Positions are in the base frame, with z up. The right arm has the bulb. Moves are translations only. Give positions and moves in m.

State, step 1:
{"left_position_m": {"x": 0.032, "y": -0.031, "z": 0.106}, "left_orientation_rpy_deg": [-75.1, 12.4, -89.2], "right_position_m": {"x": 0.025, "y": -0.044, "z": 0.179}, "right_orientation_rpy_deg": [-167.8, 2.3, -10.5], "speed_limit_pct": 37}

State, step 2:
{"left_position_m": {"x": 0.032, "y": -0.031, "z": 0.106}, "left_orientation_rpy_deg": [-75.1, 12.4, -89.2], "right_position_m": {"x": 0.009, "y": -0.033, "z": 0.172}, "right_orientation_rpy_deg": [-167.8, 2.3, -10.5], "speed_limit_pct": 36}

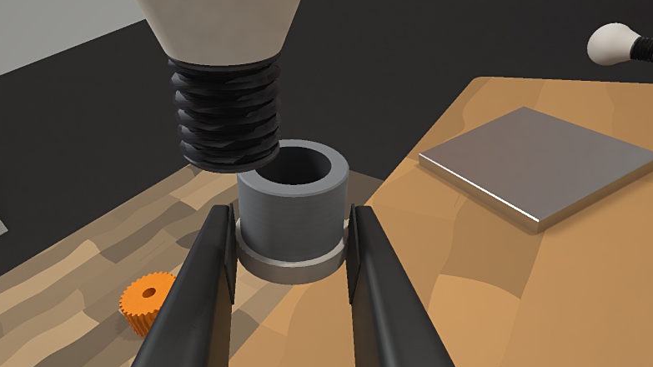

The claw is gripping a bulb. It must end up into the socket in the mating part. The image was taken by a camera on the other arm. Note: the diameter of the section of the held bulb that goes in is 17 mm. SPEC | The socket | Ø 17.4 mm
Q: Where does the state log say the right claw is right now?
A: {"x": 0.009, "y": -0.033, "z": 0.172}
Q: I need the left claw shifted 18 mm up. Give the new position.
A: {"x": 0.032, "y": -0.031, "z": 0.124}
